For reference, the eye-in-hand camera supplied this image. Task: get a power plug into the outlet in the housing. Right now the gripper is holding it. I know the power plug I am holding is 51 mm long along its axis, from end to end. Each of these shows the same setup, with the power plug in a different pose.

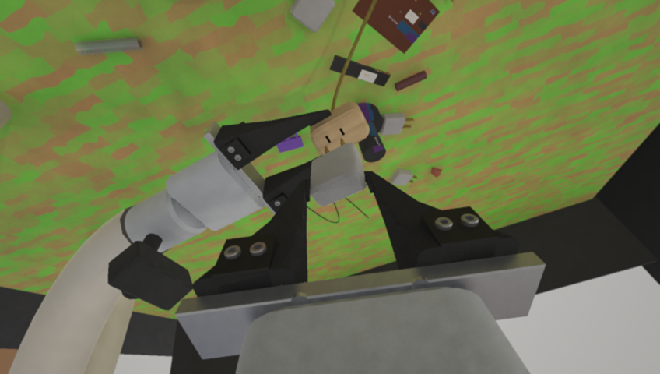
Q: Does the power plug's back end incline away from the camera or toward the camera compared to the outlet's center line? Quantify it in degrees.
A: Away, 1°
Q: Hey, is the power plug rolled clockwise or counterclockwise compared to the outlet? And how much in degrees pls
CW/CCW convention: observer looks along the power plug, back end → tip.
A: Counterclockwise, 1°
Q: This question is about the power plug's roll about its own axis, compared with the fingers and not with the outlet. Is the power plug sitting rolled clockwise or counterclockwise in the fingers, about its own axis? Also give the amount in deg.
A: Counterclockwise, 23°
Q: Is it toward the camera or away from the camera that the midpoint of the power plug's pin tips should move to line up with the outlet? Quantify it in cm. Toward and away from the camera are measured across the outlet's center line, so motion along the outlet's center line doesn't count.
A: Away, 0.48 cm

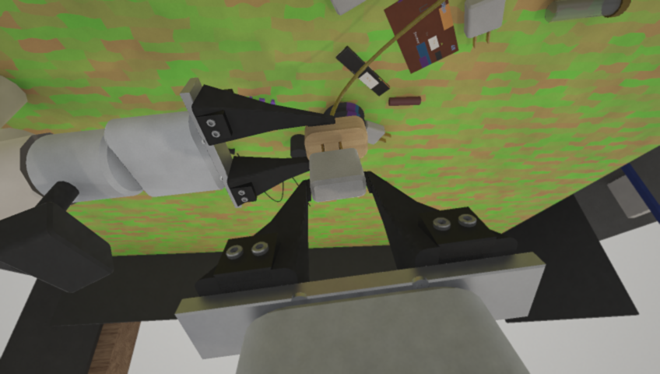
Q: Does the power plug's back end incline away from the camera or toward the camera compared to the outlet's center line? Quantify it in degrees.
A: Toward, 6°
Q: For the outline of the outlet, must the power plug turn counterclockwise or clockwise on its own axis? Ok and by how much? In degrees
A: 0°
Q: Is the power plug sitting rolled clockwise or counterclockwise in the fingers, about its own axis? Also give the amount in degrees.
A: 0°
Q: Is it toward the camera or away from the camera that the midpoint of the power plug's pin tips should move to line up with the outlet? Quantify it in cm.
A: Away, 0.22 cm

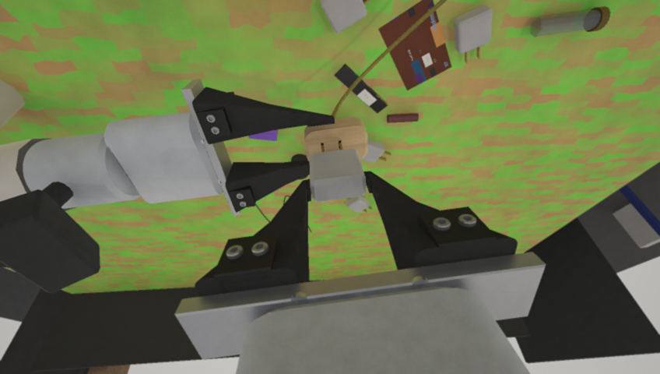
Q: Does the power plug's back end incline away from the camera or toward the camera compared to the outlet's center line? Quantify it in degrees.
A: 0°
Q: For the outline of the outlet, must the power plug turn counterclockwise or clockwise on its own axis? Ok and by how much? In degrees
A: 0°
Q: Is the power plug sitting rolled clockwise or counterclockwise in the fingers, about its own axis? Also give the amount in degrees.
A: 0°
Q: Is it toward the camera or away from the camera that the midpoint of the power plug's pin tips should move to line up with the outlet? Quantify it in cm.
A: Toward, 0.01 cm

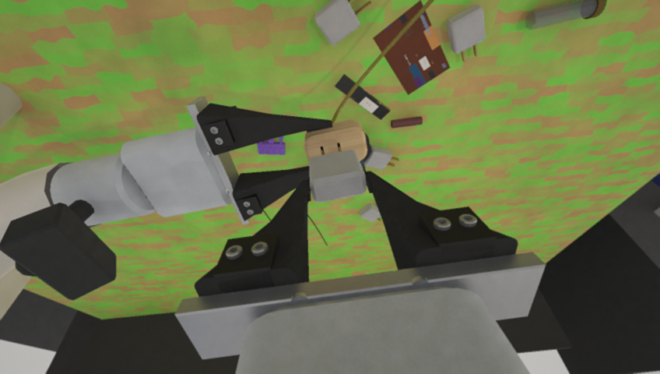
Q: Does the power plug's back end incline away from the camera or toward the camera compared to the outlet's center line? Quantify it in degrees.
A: Toward, 2°
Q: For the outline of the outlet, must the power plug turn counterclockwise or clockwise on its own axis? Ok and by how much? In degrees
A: Counterclockwise, 2°
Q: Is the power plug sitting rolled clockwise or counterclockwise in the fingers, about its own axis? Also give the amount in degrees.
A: Counterclockwise, 3°
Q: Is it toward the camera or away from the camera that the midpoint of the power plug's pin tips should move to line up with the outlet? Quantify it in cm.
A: 0.00 cm

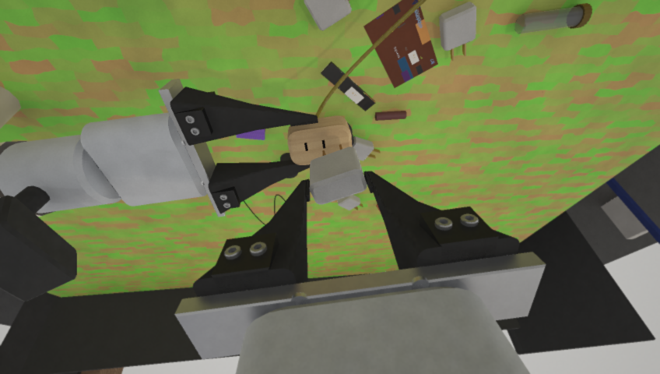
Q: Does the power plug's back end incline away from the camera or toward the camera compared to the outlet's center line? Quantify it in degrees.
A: Toward, 5°
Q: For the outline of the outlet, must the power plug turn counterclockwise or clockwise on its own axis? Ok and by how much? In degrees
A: Clockwise, 13°
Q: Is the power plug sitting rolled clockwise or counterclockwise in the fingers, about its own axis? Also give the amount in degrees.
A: Counterclockwise, 13°
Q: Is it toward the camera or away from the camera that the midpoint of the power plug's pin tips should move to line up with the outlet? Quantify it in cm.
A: Toward, 0.55 cm

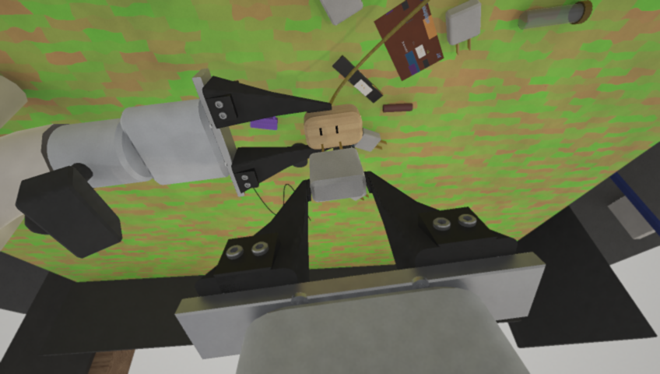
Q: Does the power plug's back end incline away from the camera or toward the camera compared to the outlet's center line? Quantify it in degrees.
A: 0°
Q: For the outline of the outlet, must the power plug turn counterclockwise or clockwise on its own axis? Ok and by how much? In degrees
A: 0°
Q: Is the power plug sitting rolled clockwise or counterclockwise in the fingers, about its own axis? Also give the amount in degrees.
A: 0°
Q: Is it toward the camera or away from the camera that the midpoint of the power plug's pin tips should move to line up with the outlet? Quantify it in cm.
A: 0.00 cm

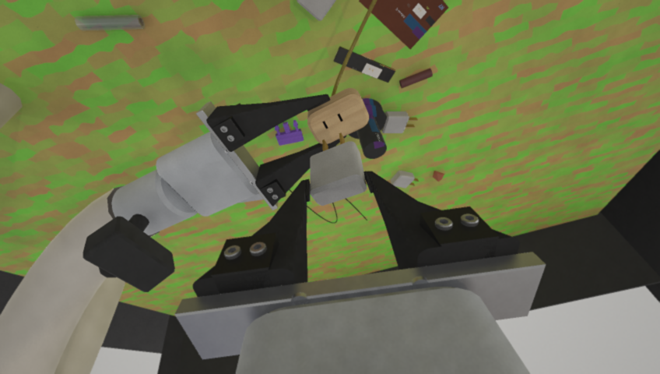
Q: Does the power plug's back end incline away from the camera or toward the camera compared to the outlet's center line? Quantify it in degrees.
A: Away, 11°
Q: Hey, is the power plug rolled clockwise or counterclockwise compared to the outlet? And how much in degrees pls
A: Clockwise, 1°
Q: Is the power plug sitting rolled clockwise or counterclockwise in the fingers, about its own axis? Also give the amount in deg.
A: Counterclockwise, 19°
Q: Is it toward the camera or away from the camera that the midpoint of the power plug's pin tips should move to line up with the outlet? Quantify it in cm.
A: Toward, 0.30 cm
